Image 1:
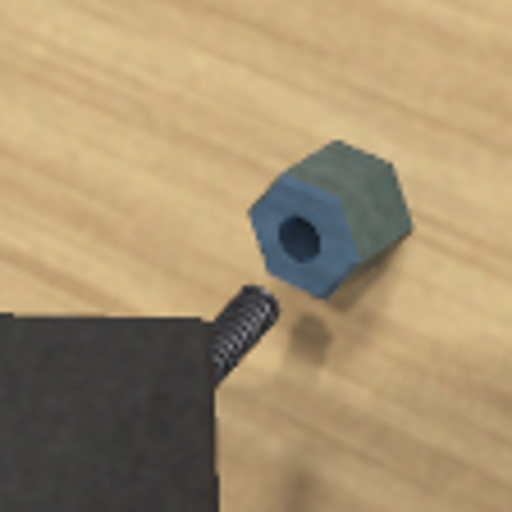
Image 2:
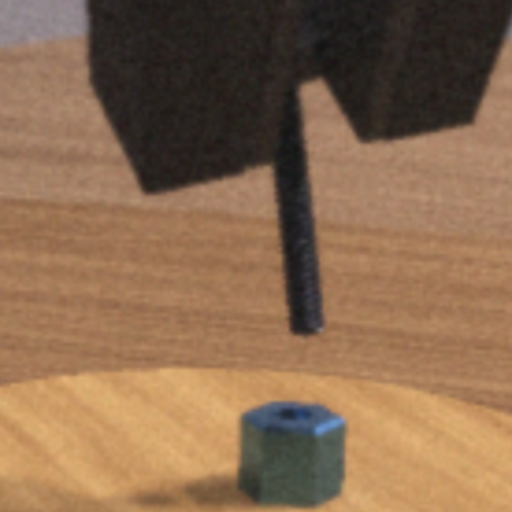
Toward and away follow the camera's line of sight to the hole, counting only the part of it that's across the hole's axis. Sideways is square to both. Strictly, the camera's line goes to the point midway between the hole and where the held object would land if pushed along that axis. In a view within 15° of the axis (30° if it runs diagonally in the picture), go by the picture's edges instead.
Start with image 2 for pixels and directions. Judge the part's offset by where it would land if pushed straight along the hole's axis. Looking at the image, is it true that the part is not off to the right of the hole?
No

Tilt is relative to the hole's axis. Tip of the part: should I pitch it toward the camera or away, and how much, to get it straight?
Toward, 9°

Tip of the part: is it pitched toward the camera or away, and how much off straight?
Away, 9°

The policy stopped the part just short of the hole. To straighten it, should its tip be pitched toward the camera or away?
Its tip should be pitched toward the camera.

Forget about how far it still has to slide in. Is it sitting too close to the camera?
Yes

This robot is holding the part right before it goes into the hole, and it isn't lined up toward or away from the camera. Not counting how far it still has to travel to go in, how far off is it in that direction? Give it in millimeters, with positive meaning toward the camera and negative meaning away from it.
+2 mm

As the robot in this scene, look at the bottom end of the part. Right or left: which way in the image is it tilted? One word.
right
